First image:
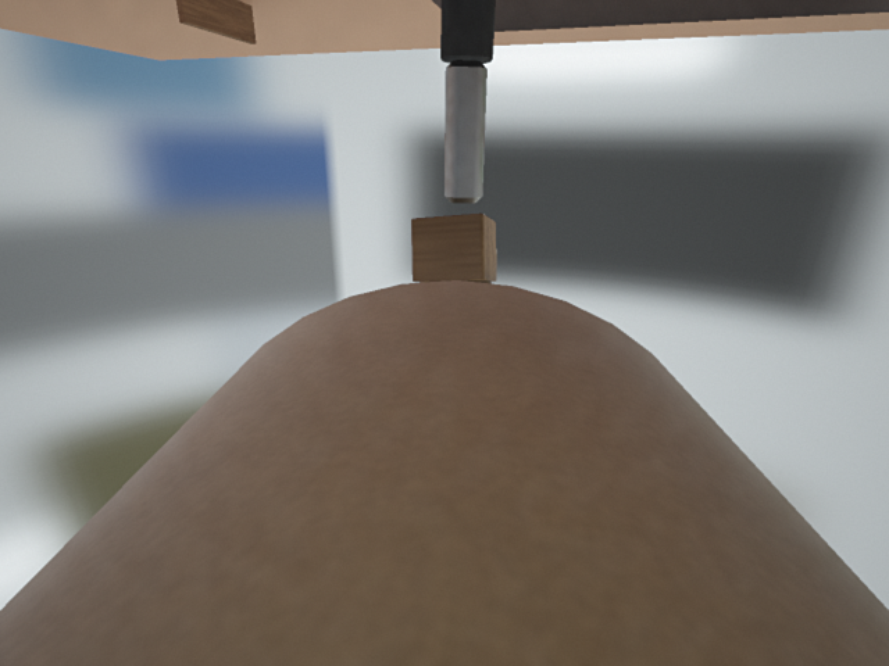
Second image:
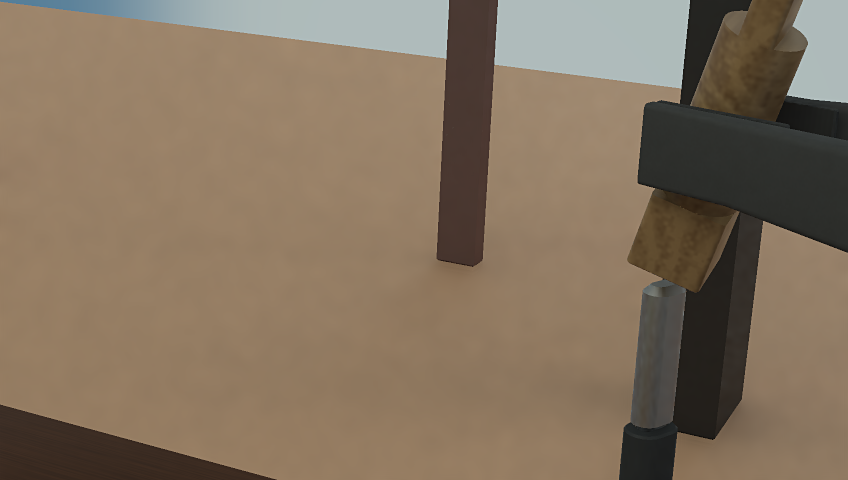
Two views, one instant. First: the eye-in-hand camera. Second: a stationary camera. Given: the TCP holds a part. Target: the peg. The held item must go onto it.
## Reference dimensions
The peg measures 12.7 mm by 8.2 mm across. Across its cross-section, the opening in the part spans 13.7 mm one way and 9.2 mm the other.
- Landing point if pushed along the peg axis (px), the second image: [671, 281]
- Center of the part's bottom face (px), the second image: [673, 259]
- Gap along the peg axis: 5.9 mm
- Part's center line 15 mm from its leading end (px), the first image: [455, 265]
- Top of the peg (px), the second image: [665, 283]
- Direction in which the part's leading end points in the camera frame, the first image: [-0.02, -1.00, -0.07]
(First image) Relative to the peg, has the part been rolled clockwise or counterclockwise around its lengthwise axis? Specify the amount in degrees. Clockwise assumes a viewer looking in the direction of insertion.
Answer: Counterclockwise, 28°
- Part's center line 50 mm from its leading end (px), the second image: [742, 88]
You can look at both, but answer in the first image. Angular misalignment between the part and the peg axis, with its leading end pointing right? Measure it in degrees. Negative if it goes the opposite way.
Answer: -2
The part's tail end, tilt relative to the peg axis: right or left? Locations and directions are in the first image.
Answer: Right
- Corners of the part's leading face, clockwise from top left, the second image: [651, 227], [720, 257], [697, 294], [624, 261]
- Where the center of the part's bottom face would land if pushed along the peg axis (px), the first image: [455, 202]
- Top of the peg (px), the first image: [463, 202]
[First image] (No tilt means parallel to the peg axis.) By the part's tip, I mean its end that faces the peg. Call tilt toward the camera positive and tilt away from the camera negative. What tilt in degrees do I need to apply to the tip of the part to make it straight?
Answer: +17°
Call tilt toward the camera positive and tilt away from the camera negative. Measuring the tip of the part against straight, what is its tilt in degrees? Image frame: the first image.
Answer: -17°
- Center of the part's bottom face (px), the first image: [454, 220]
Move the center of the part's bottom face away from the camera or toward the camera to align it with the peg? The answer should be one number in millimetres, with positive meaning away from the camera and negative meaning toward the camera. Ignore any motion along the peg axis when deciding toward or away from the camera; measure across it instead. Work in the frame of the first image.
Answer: +0.3
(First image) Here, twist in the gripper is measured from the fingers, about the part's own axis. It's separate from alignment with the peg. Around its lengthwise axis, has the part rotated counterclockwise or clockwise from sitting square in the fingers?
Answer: Counterclockwise
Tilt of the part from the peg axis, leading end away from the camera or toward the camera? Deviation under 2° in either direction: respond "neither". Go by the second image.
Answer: Away
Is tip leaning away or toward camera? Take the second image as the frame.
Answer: away
